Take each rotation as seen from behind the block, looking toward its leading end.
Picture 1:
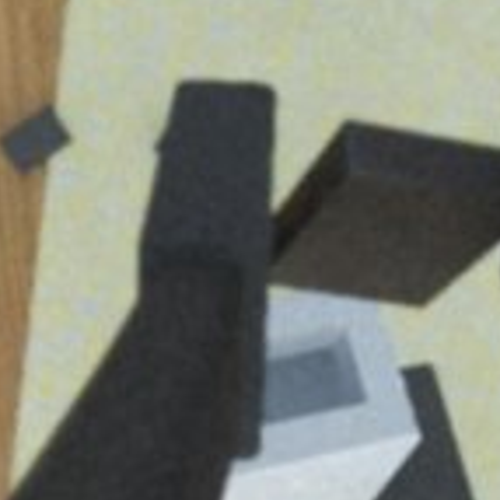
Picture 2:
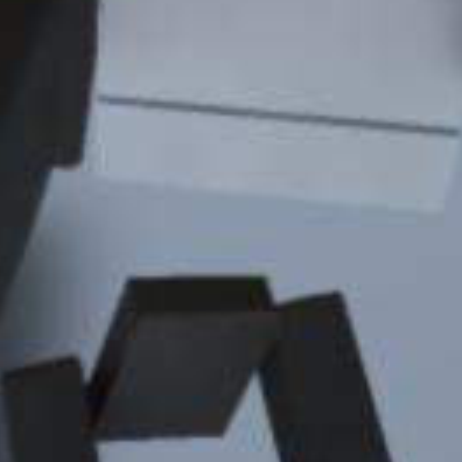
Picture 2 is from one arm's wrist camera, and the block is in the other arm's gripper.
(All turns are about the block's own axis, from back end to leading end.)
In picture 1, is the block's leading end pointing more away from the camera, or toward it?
Away
